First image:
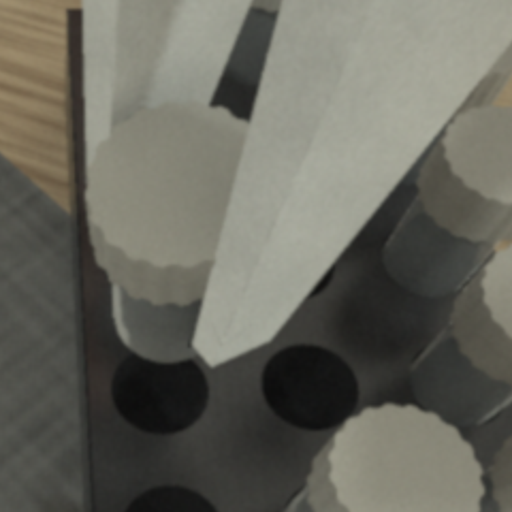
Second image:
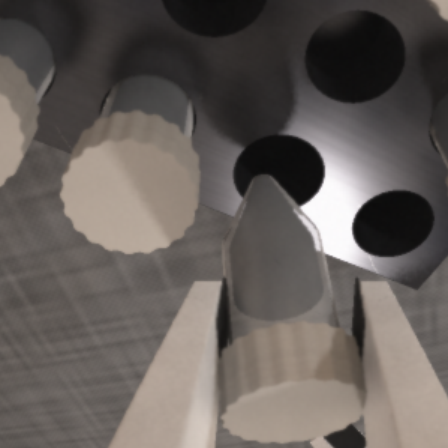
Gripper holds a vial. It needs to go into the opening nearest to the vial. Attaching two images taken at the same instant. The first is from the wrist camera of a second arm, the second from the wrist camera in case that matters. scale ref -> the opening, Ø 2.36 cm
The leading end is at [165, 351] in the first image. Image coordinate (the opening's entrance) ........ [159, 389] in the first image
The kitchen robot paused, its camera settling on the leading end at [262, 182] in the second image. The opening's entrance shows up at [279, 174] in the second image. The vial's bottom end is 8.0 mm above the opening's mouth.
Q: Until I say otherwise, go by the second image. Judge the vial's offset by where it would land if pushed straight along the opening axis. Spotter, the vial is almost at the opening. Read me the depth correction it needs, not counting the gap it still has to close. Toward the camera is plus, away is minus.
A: -3.5 mm
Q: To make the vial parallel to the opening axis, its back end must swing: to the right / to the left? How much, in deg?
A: 2° left
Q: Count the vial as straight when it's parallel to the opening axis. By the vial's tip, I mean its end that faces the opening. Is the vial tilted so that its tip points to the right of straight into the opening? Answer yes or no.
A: no
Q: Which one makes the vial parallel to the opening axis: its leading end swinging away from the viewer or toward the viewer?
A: away
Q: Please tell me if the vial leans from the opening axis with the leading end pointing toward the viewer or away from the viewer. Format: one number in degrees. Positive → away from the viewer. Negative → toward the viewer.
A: -11
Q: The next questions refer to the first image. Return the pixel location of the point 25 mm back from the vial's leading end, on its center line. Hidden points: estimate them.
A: [169, 298]
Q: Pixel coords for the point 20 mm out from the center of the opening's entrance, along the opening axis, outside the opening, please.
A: [173, 343]
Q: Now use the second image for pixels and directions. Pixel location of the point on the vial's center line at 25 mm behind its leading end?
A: [274, 263]
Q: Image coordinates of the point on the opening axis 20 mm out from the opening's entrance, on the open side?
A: [284, 222]
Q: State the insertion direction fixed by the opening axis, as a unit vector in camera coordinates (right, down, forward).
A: [-0.08, -0.65, 0.76]
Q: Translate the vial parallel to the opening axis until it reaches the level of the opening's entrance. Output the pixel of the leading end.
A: [261, 164]
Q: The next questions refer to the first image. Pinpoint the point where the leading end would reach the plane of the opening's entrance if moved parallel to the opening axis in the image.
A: [160, 369]
